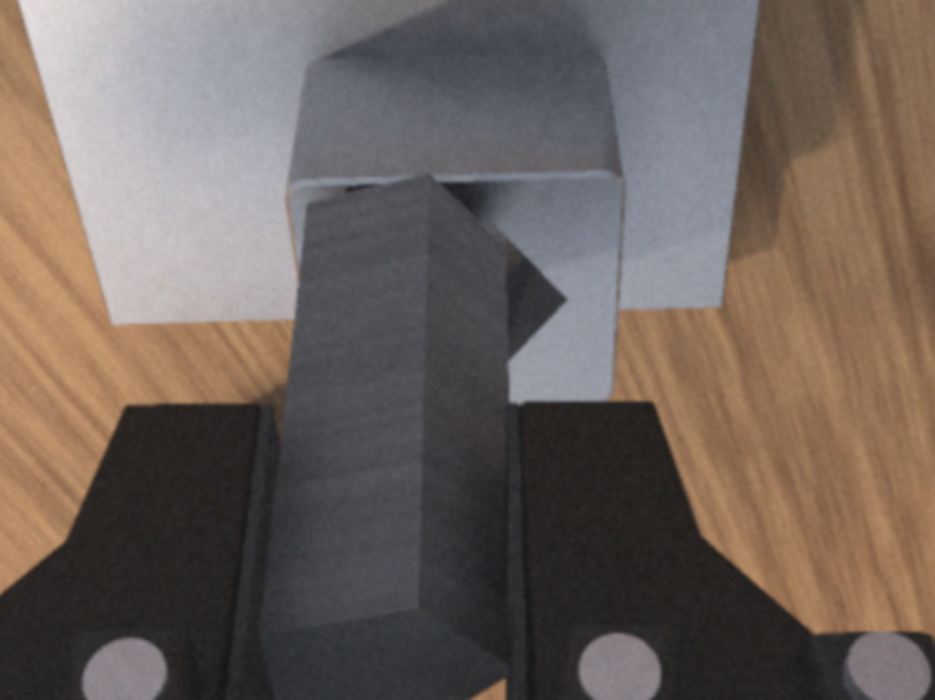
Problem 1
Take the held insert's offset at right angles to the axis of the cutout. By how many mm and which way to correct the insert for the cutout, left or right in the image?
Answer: 5.5 mm right
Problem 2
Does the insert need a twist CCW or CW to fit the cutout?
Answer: It needs a 1.6° twist CCW.
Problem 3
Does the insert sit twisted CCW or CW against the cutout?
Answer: It sits twisted 1.6° CW.
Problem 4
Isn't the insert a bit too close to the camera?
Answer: Yes
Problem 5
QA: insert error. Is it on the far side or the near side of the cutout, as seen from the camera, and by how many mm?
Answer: Near side, 8.6 mm
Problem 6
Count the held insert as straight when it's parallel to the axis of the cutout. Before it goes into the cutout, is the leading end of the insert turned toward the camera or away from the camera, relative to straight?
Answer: toward
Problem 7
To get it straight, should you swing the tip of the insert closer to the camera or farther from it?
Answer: farther
